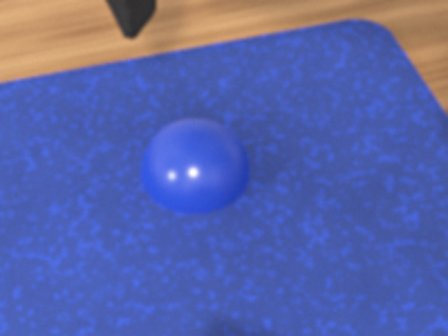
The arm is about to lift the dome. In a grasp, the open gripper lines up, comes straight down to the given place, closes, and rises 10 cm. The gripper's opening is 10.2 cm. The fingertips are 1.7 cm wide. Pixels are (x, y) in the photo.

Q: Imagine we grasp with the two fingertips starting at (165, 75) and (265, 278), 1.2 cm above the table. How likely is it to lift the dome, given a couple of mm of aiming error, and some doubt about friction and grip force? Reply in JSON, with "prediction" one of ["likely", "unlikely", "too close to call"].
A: {"prediction": "too close to call"}
